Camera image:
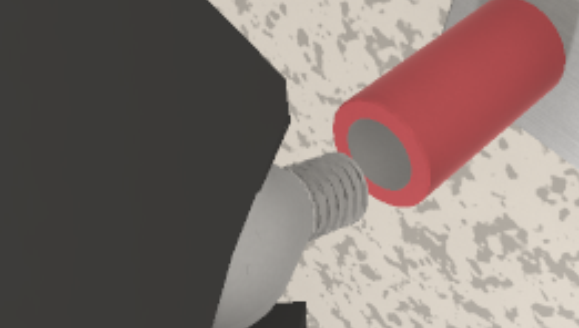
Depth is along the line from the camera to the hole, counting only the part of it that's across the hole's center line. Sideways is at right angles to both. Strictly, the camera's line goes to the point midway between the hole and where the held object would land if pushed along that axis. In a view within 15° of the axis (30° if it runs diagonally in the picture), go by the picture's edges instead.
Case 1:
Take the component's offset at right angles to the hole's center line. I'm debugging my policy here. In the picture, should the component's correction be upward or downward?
Upward
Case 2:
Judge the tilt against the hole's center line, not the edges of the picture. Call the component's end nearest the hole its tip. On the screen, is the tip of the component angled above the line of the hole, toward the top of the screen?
No
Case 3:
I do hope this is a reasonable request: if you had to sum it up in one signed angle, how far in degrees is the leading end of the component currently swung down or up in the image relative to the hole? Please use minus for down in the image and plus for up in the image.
-14°
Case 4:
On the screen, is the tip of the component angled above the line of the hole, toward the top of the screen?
No
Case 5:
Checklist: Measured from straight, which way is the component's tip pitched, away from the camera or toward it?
The tip is pitched 9° away from the camera.
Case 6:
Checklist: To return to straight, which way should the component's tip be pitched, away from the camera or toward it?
The tip should be pitched 9° toward the camera.
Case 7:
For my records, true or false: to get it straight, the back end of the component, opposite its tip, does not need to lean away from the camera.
False
